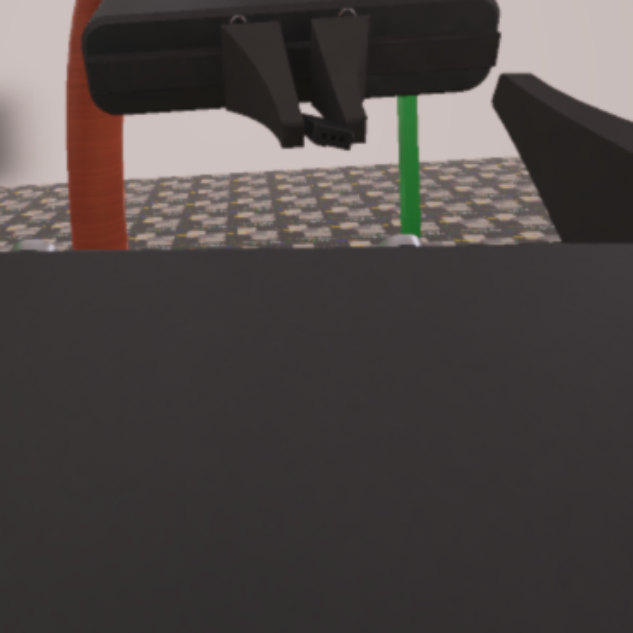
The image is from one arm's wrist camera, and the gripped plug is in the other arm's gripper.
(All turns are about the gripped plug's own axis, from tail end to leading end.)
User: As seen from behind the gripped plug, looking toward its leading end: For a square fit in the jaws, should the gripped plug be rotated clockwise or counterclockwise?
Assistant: clockwise
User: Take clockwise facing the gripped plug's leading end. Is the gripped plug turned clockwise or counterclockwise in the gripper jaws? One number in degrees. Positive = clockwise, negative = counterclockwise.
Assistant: 16.3
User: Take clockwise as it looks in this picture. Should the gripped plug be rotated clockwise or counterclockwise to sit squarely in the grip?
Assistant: counterclockwise
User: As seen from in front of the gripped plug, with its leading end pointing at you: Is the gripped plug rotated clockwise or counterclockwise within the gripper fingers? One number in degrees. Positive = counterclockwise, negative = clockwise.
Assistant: -16.3
